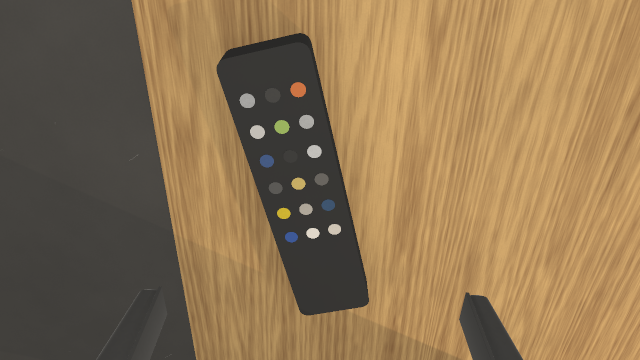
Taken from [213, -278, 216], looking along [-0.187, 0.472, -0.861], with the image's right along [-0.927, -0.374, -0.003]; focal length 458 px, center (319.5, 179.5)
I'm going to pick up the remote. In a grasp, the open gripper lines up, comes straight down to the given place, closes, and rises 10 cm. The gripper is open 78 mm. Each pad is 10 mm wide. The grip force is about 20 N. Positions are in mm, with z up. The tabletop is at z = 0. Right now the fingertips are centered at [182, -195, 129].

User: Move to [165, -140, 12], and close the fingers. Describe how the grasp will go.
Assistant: It's held firmly, and lifts cleanly.

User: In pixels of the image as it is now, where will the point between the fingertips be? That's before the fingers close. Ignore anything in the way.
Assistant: [307, 221]
